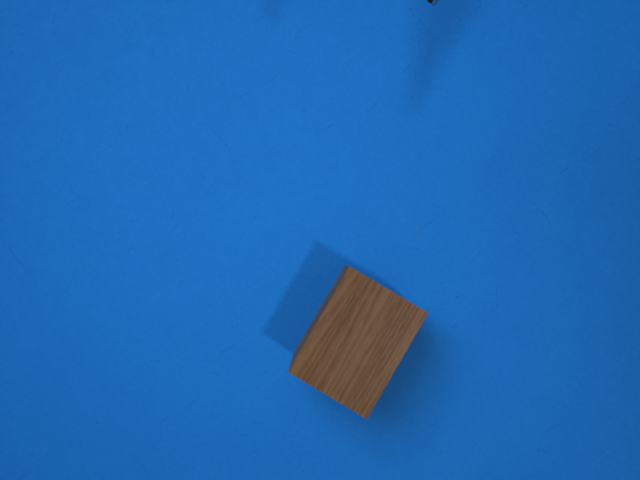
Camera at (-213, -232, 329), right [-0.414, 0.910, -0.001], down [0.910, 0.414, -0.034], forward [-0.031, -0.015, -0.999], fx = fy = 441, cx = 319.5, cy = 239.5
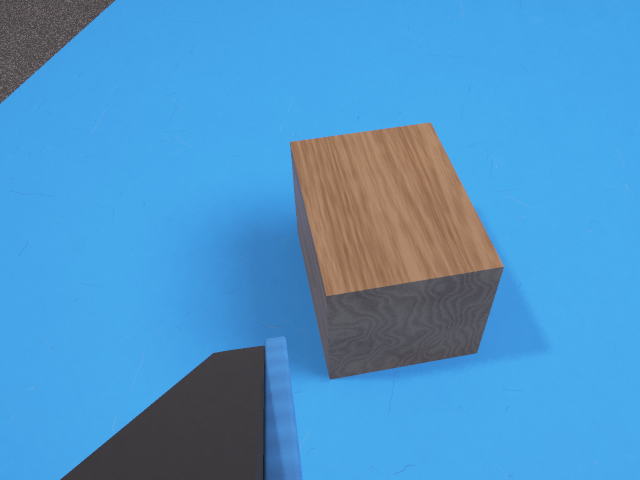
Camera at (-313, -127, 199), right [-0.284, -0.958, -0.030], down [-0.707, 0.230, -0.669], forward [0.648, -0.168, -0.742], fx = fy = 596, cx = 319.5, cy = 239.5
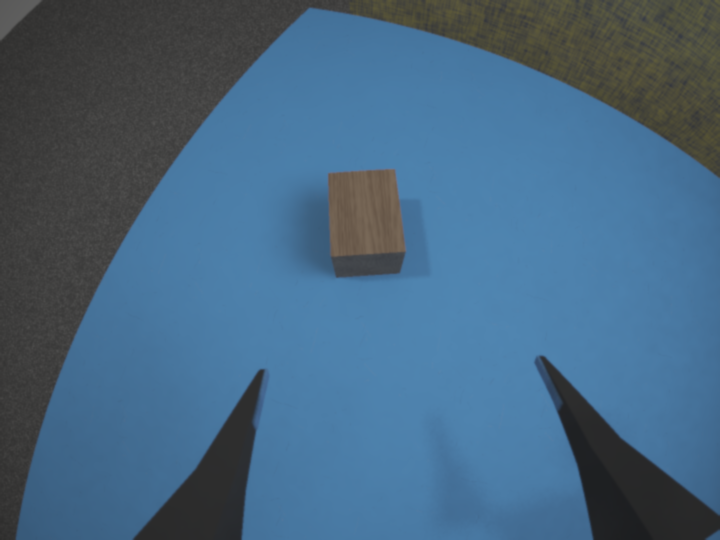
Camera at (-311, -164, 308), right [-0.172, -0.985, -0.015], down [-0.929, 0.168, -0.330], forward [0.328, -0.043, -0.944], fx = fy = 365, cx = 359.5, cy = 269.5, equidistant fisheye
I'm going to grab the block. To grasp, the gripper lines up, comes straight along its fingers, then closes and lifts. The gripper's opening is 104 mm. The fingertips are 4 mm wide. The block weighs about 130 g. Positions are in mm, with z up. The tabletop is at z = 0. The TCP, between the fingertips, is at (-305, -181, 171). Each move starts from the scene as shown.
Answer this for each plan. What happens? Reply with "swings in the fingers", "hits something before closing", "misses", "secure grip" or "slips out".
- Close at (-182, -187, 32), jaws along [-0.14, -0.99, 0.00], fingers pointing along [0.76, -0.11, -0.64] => secure grip
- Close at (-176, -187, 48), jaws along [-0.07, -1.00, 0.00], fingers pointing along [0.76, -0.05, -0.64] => secure grip
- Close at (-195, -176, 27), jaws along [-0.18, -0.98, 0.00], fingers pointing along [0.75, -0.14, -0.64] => secure grip
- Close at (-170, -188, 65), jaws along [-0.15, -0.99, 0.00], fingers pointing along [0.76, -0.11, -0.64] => misses
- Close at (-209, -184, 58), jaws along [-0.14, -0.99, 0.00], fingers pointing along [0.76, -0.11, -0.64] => misses
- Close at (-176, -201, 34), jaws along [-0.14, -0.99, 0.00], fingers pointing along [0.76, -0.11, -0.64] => secure grip
